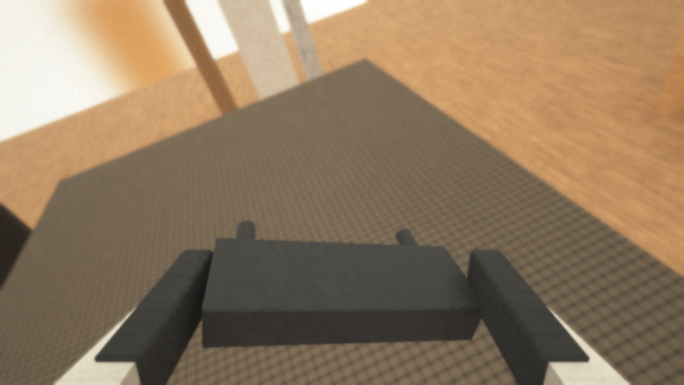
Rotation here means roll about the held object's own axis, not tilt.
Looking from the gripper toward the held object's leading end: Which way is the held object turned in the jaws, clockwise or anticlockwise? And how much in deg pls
Clockwise, 10°
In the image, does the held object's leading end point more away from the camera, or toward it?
Away
